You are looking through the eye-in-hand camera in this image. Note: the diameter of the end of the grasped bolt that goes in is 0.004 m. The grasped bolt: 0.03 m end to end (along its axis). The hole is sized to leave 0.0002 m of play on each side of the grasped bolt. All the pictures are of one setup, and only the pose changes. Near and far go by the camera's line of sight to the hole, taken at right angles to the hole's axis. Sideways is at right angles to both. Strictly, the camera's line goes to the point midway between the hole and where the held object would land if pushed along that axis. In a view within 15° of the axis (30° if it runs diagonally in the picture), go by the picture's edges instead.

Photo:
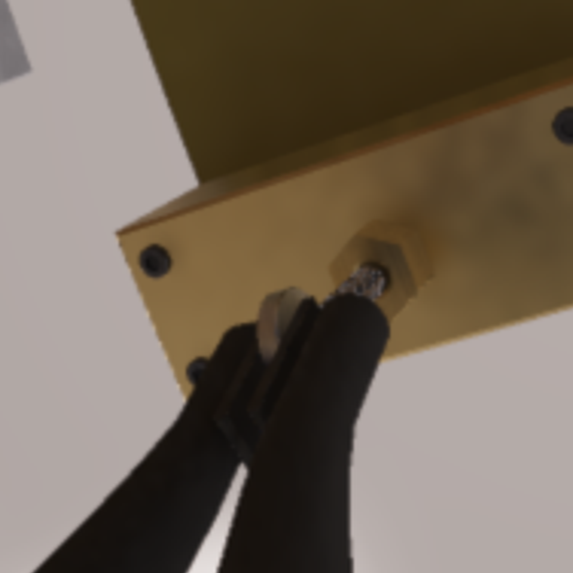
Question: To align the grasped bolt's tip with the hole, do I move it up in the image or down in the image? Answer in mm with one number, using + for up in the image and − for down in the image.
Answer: 0

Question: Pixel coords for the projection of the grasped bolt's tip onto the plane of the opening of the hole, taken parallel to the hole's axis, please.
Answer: (372, 278)

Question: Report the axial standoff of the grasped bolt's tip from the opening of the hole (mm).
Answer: 1 mm

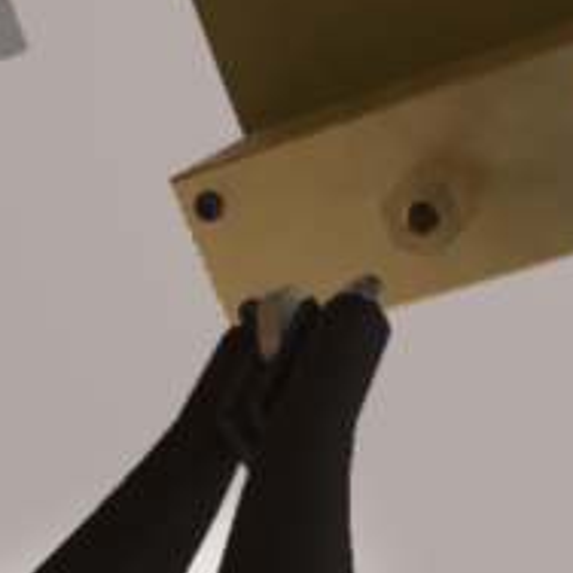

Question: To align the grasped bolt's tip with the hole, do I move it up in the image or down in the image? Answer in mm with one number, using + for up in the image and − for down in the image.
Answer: +5

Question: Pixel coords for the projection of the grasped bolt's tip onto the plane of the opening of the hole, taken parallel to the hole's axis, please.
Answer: (404, 253)

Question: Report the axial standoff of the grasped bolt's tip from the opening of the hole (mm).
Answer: 14 mm

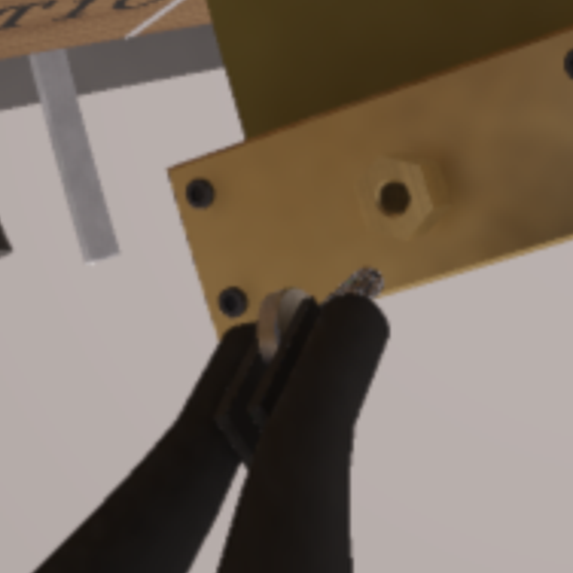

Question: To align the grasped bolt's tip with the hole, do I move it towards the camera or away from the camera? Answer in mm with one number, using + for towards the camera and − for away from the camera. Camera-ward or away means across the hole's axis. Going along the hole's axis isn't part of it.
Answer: -2

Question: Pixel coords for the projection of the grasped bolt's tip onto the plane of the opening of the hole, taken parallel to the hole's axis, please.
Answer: (423, 262)

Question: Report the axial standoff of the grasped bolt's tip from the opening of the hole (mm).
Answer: 18 mm

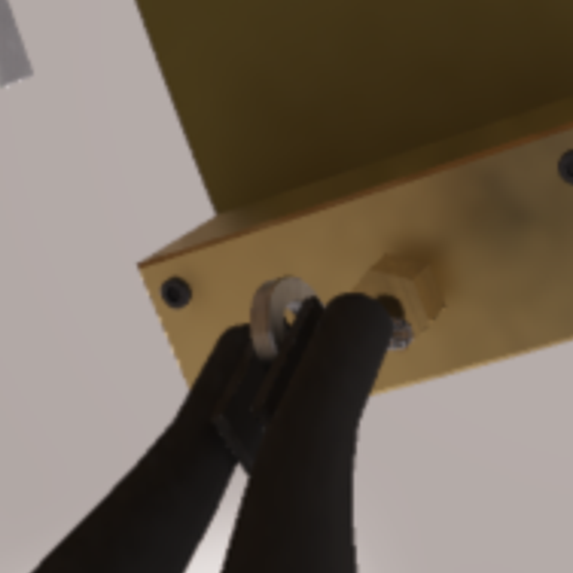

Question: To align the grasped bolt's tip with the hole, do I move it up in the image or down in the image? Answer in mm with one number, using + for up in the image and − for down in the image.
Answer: -1

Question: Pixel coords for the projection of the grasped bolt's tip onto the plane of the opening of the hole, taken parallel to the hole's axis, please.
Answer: (423, 308)

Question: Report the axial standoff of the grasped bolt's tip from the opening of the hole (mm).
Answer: 10 mm

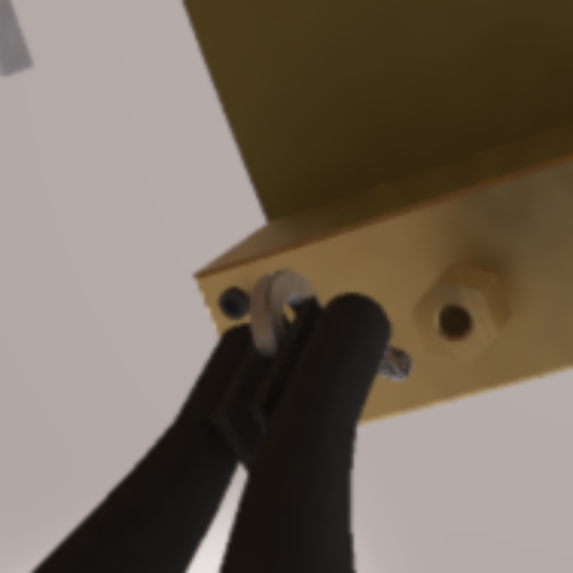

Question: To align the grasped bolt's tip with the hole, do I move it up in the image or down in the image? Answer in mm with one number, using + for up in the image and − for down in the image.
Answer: +1

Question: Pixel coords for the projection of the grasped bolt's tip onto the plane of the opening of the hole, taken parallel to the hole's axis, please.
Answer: (429, 331)

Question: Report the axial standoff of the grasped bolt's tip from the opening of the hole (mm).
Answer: 12 mm

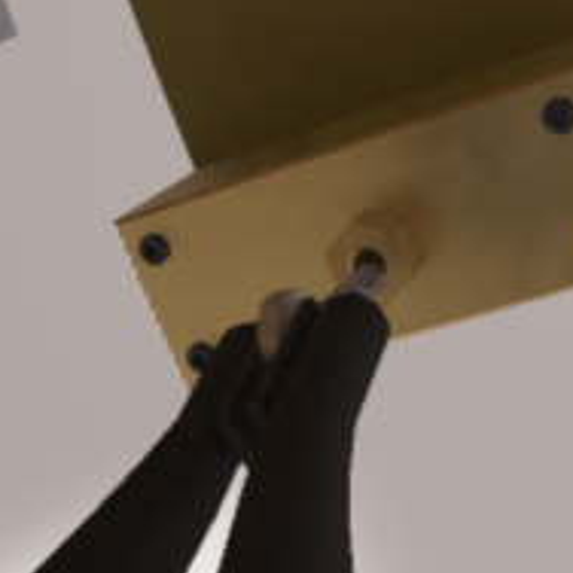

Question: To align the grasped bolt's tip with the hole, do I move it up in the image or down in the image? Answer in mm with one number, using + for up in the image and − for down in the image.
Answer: 0

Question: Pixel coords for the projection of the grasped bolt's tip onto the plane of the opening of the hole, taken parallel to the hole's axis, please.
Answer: (384, 264)

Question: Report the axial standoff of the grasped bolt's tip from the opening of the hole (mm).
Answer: 5 mm

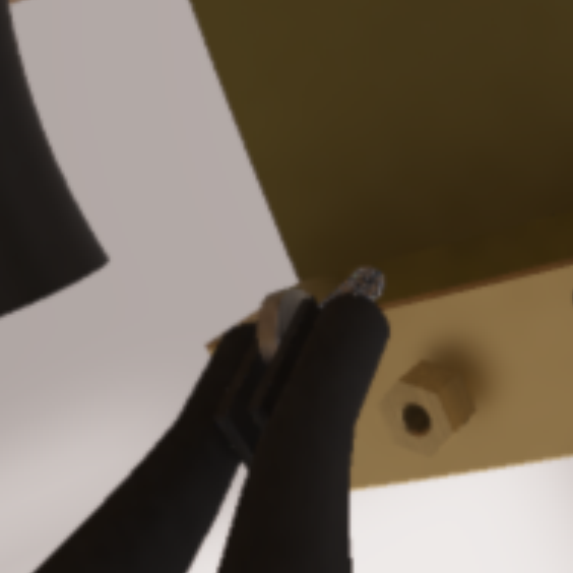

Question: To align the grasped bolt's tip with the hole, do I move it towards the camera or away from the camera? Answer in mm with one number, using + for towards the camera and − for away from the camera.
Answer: -19

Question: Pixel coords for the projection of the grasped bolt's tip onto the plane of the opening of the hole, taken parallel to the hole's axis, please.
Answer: (413, 249)

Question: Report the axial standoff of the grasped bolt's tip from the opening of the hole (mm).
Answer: 11 mm

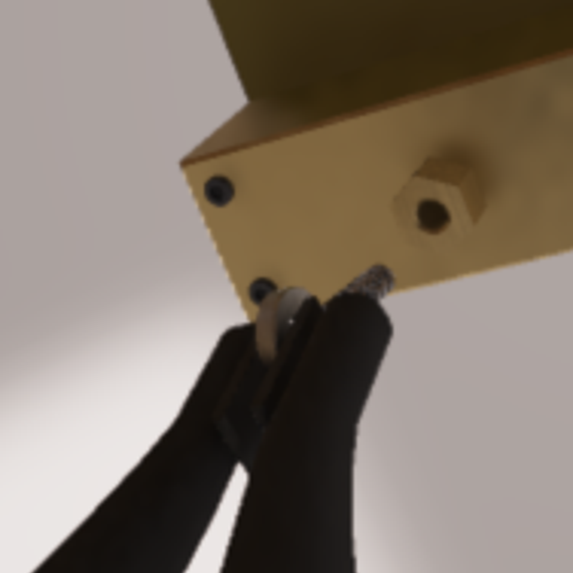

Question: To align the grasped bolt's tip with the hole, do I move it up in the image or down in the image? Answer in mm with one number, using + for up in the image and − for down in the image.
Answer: 0

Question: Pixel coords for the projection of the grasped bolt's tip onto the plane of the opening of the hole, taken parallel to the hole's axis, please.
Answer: (423, 218)

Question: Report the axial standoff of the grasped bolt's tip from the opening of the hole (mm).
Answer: 19 mm
